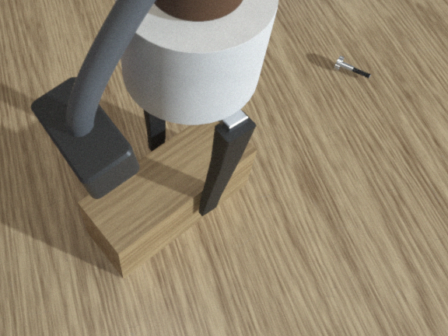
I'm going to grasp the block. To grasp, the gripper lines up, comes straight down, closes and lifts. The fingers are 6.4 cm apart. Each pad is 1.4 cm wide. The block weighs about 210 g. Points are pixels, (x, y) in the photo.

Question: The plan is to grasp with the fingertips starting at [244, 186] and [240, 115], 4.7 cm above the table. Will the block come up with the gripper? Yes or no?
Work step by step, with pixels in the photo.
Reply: Way in: clear.
The fingers overlap it by 1.0 cm from their tips.
They meet a corner or a slope.
That's too steep for friction to hold.
Answer: No
